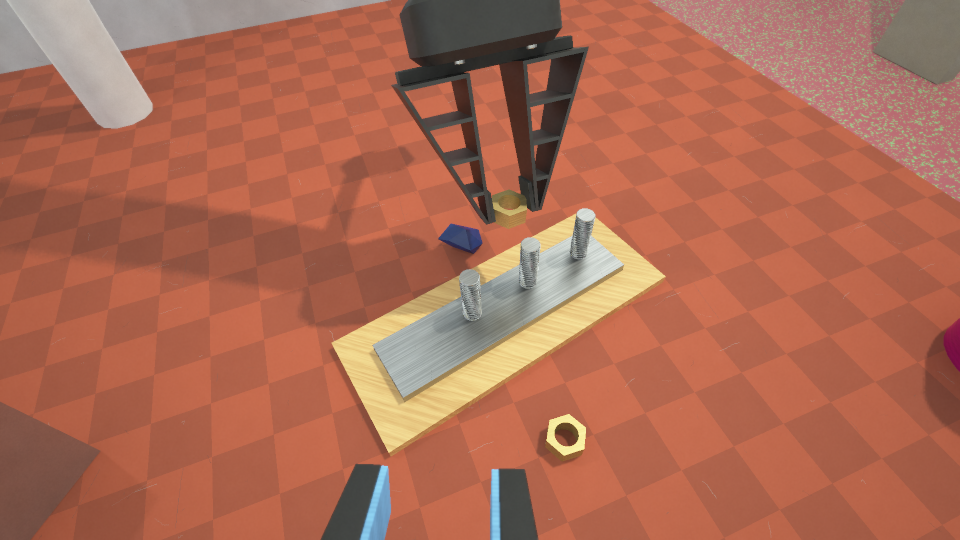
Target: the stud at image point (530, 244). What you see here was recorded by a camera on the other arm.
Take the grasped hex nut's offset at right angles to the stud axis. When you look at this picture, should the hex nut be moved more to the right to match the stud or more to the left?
right
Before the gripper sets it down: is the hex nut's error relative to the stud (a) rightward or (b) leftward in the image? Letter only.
b
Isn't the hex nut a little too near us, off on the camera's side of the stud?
No
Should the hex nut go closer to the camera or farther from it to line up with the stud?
Closer
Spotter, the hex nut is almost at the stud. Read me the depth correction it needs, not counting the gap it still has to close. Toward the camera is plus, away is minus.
+8 mm
